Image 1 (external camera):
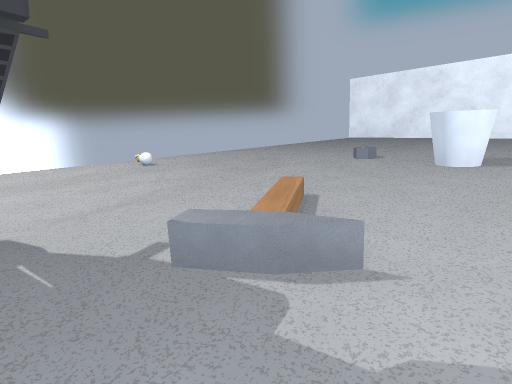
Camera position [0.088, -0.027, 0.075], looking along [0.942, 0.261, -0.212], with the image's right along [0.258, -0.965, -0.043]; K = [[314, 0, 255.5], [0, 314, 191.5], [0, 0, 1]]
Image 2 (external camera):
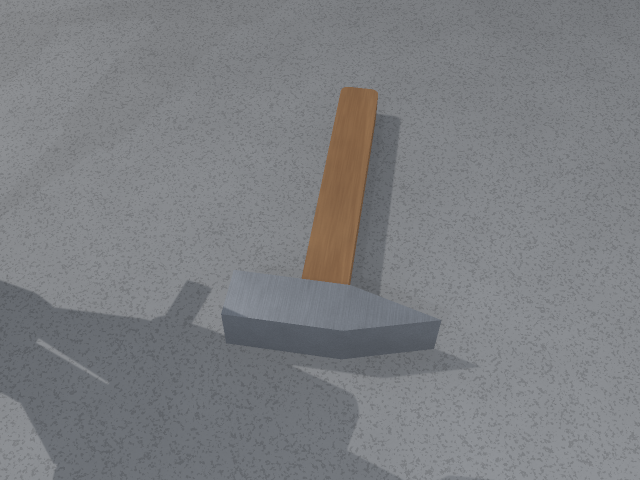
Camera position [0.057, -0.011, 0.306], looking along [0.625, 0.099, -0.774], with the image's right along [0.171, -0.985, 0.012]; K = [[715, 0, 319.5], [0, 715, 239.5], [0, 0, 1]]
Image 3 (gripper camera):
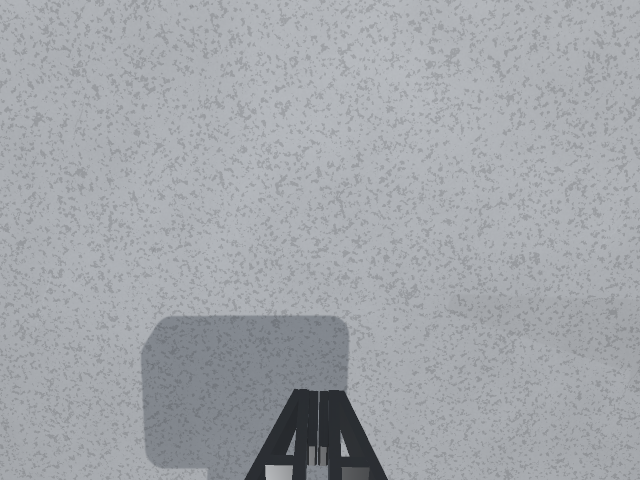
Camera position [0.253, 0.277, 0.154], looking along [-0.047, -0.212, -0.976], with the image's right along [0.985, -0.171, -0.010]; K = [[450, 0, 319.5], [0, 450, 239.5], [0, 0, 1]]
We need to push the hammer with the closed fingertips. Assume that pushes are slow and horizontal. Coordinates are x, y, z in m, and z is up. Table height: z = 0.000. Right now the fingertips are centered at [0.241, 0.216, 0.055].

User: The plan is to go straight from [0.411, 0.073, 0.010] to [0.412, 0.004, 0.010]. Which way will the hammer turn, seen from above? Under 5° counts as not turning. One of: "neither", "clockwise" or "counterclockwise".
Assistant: clockwise
